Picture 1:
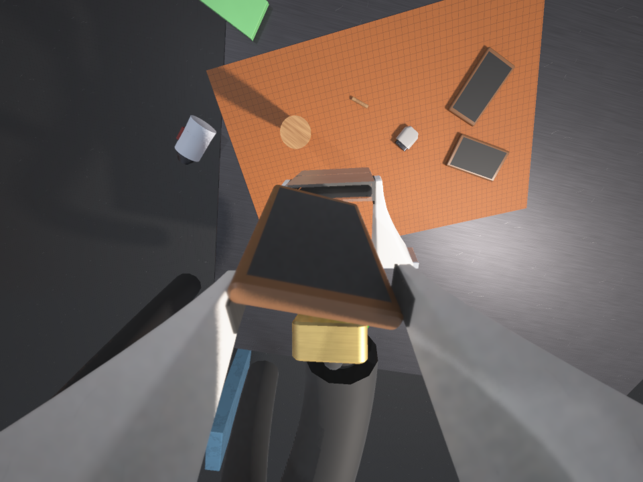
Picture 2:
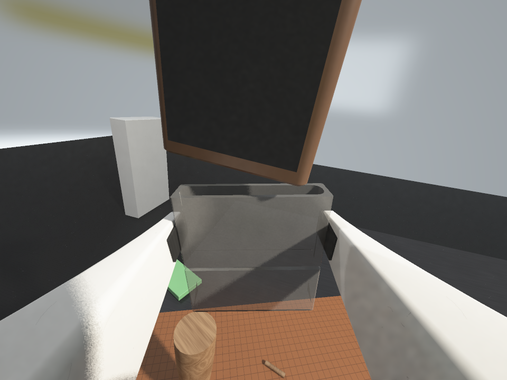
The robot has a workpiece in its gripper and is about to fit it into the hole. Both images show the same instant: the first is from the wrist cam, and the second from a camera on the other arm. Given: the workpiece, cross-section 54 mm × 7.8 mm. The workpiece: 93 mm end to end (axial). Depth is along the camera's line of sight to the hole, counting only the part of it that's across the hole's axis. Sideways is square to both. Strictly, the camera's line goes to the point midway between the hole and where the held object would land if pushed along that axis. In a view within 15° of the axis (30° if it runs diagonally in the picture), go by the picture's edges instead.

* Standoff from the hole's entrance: 10.4 mm
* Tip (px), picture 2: [231, 165]
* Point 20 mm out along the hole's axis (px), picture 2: [251, 136]
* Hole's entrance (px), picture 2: [251, 190]
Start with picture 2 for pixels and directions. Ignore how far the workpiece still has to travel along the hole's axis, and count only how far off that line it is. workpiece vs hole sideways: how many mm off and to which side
7.4 mm, left
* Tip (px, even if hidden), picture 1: [316, 199]
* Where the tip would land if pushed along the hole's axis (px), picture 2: [232, 191]
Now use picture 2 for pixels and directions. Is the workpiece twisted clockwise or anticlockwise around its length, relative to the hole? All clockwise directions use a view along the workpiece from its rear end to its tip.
Clockwise
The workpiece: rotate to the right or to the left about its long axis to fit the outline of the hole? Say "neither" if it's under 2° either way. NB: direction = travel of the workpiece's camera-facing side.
Right
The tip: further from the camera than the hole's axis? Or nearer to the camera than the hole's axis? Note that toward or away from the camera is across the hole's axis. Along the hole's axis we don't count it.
Nearer
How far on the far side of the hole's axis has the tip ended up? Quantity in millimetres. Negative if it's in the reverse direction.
-1.0
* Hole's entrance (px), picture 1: [329, 193]
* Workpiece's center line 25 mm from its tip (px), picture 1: [316, 216]
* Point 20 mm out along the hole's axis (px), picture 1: [326, 201]
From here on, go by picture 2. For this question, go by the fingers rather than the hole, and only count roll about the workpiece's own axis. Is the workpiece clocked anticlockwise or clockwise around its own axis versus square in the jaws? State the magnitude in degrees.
17° clockwise
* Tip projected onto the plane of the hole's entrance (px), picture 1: [318, 195]
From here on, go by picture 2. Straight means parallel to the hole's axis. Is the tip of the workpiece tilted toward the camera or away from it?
away
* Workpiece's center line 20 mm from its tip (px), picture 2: [235, 104]
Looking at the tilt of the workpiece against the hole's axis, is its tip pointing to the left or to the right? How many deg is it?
7° left
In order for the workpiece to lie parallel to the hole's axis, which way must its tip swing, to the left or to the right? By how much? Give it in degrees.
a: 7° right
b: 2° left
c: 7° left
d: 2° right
a
